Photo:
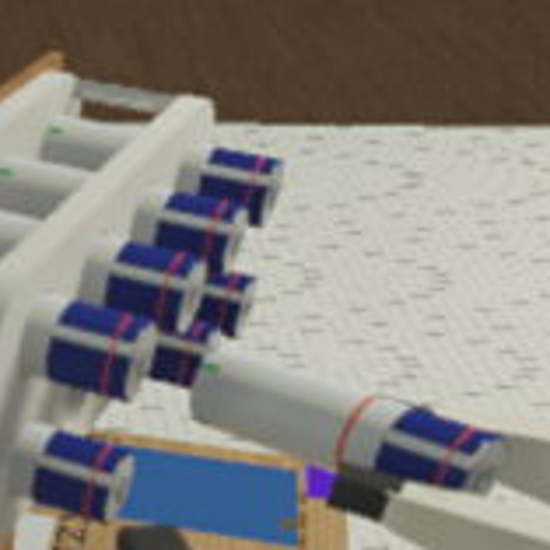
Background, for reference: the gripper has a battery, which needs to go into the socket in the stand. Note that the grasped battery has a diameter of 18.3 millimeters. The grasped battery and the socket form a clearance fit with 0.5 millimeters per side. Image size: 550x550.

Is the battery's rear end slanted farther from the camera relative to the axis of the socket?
No
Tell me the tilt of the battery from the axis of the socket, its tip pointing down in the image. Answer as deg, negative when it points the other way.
-3
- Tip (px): (212, 386)
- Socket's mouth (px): (77, 393)
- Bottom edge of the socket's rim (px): (66, 429)
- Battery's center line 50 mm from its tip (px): (412, 454)
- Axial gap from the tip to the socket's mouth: 35.1 mm
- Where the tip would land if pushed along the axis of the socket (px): (73, 348)
